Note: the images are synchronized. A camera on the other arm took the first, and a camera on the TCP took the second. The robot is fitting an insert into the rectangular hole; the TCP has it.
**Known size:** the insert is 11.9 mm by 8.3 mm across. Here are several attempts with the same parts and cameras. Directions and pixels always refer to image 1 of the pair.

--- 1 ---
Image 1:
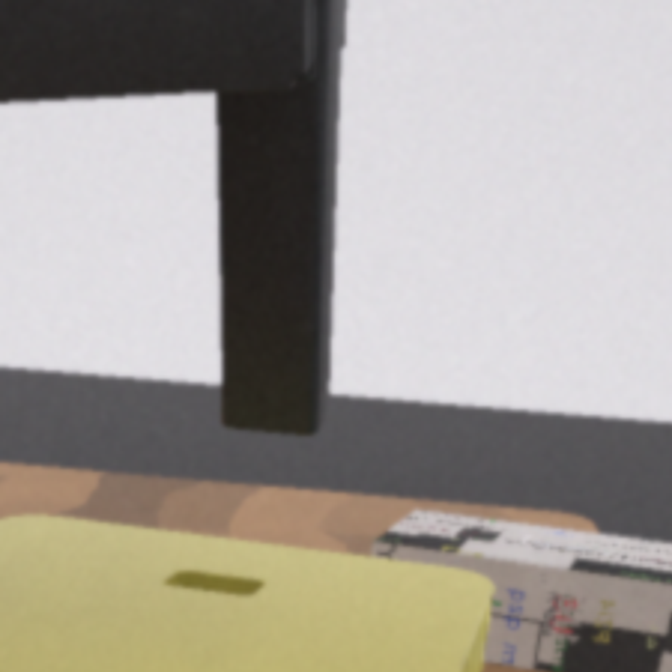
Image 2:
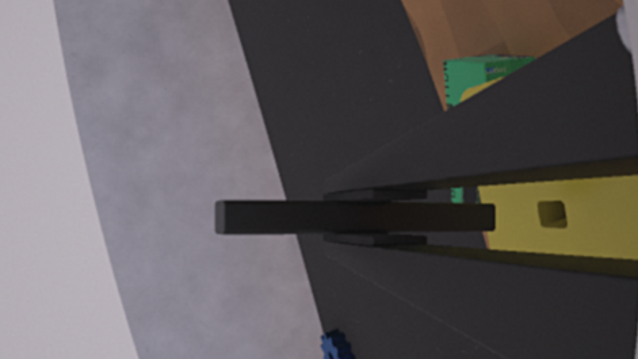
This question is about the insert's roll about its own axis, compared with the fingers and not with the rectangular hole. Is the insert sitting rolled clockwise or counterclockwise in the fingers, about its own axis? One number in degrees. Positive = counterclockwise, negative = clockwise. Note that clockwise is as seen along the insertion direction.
0

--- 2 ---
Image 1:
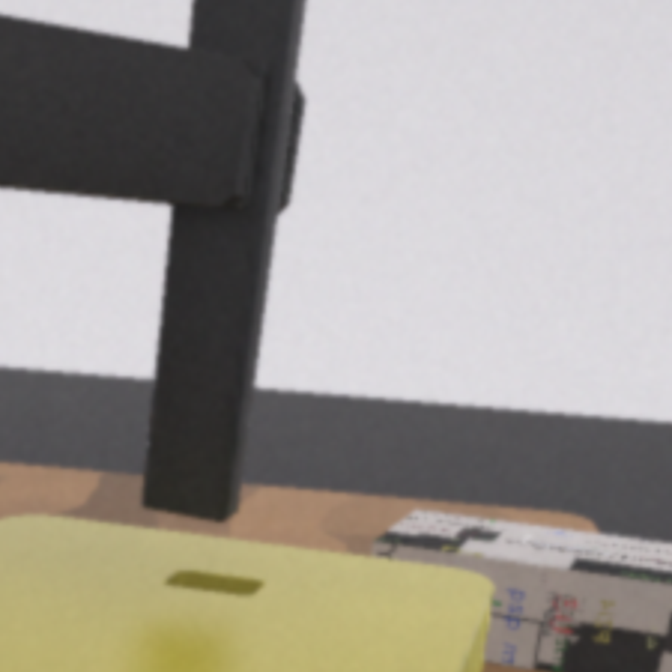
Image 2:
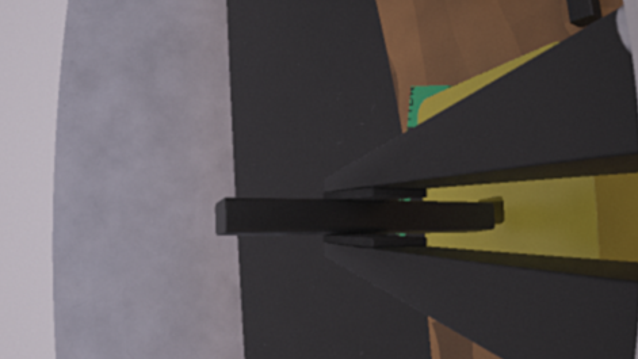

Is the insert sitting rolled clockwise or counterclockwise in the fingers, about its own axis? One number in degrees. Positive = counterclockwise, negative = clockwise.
6

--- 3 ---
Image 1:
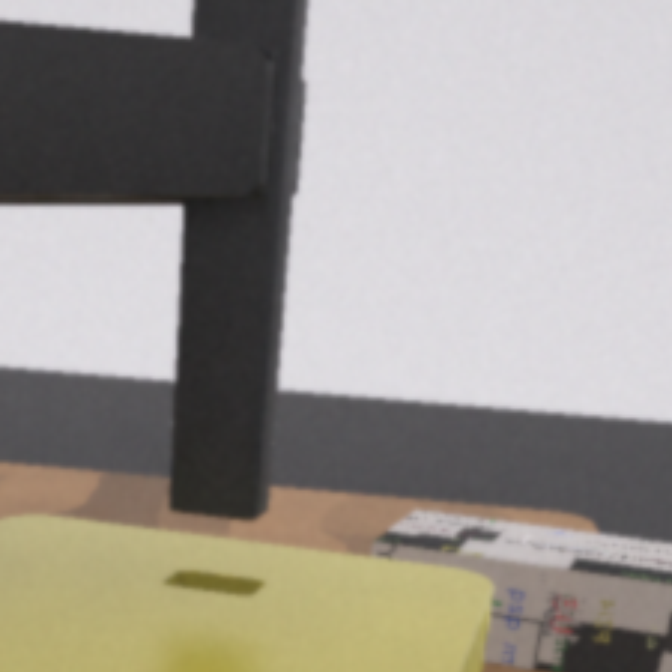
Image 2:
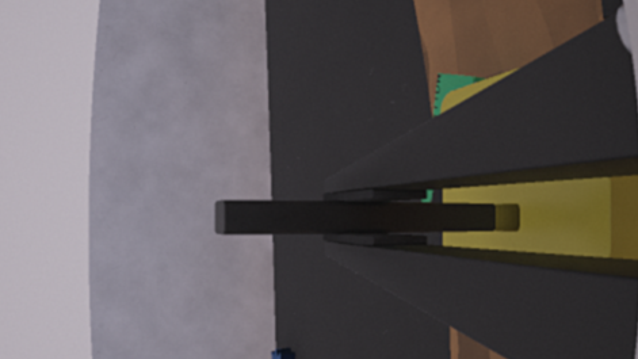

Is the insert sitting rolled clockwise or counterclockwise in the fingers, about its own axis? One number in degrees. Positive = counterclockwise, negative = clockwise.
0

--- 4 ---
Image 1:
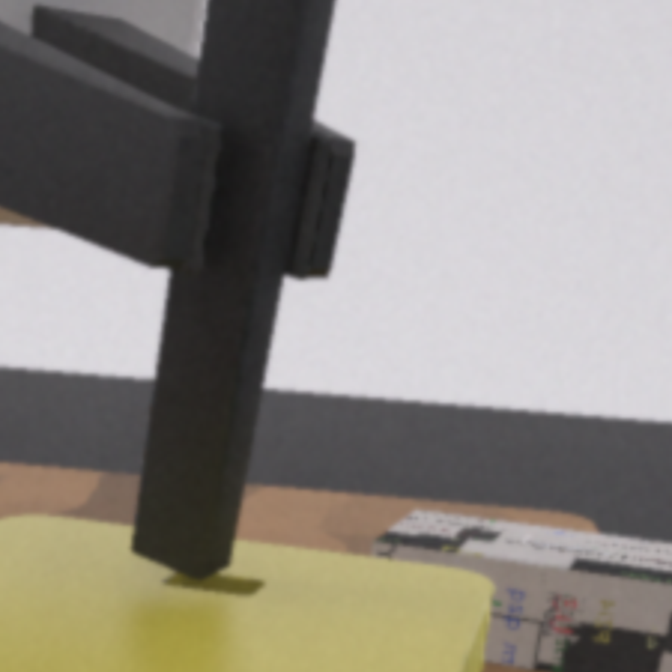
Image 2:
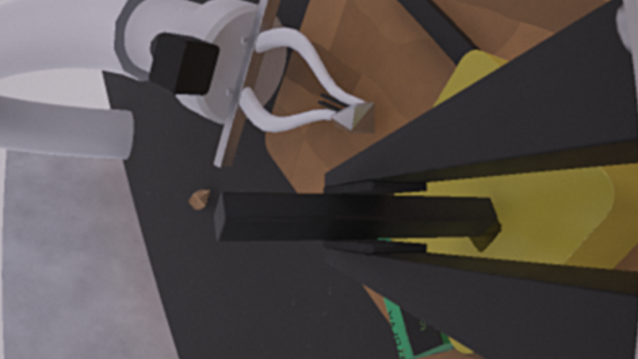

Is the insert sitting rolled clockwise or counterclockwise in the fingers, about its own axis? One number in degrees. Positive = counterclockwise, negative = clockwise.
31

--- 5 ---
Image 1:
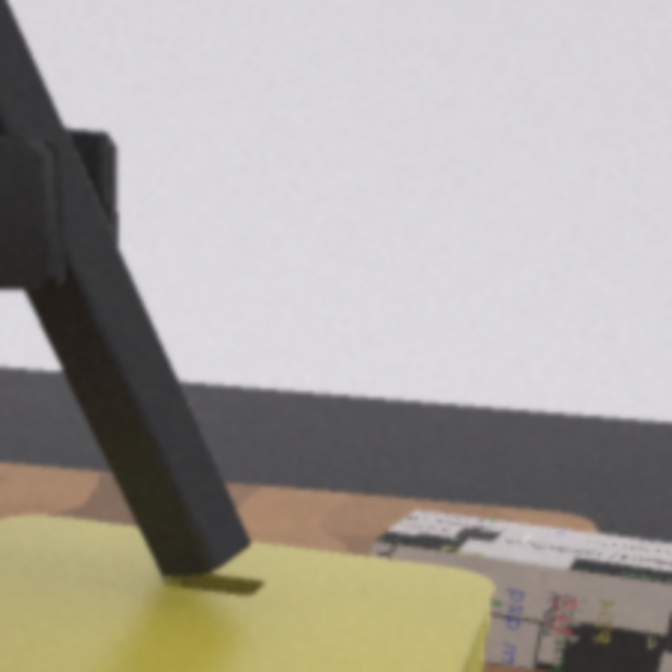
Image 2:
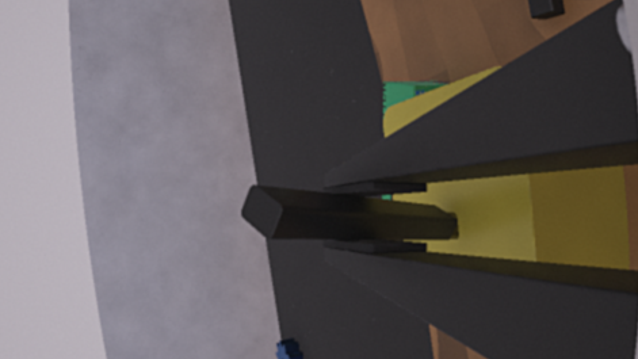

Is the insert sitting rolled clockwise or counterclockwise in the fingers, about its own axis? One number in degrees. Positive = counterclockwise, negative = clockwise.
-29
